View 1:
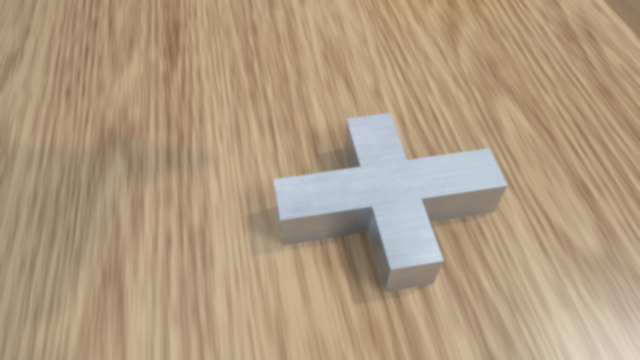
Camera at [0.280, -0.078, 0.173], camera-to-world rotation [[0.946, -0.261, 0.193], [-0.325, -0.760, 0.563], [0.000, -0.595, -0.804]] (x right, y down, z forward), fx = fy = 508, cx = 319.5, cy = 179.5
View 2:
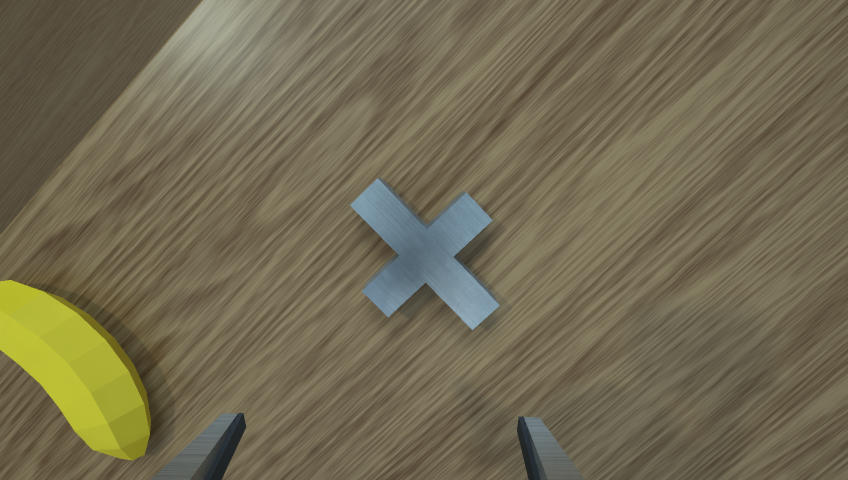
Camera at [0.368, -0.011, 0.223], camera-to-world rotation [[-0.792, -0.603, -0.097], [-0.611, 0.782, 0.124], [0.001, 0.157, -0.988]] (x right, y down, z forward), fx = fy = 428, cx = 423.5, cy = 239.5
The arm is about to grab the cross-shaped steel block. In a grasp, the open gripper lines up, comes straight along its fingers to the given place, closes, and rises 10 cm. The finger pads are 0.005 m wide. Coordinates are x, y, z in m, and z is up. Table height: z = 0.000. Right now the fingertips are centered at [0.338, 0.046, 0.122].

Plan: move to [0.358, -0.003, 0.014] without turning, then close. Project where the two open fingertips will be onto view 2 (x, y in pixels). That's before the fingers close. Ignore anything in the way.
[357, 196] and [500, 198]

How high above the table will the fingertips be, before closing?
0.014 m

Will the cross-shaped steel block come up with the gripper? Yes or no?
No
